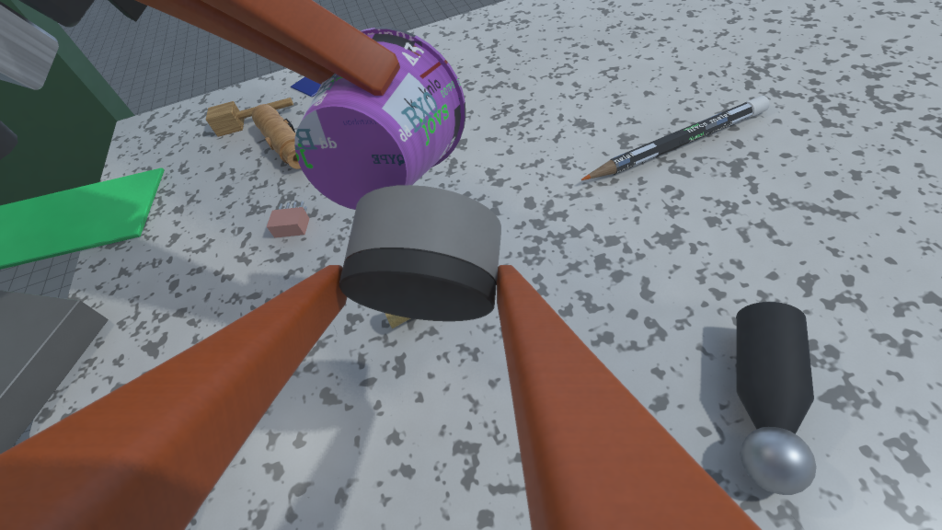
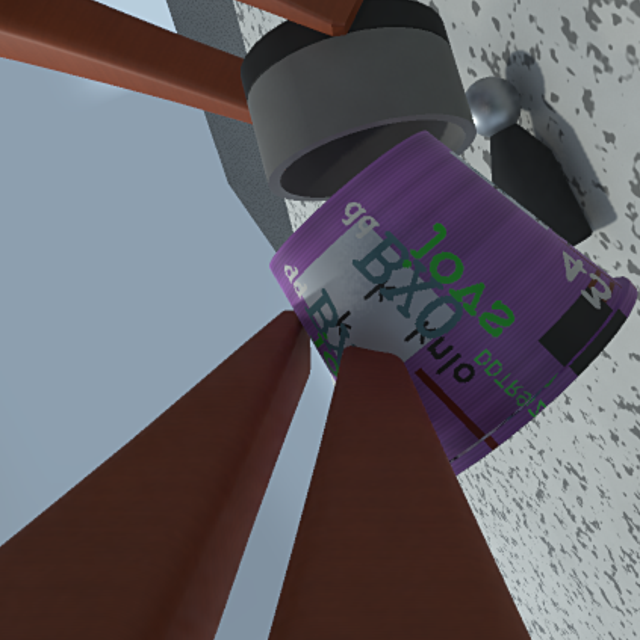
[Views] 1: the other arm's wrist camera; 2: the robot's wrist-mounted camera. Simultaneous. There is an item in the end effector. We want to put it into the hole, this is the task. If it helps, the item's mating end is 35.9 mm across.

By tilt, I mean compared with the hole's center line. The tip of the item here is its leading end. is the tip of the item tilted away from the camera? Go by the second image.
no

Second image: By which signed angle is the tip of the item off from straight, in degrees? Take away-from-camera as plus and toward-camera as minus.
-8°

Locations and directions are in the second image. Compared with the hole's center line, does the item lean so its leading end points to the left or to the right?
Left

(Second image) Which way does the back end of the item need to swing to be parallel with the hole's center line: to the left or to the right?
Left

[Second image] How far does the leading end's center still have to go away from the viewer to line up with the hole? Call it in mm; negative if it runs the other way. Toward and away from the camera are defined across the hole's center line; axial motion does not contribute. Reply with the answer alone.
26.2
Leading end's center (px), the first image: (350, 163)
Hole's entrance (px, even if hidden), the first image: (429, 223)
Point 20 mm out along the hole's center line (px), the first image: (437, 168)
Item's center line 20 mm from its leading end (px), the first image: (373, 133)
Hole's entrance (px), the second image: (373, 162)
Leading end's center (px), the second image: (349, 200)
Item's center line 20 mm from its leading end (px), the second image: (425, 287)
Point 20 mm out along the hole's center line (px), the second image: (398, 251)
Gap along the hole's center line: 14.2 mm
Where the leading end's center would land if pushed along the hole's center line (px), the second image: (329, 126)
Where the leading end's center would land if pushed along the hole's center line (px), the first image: (340, 203)
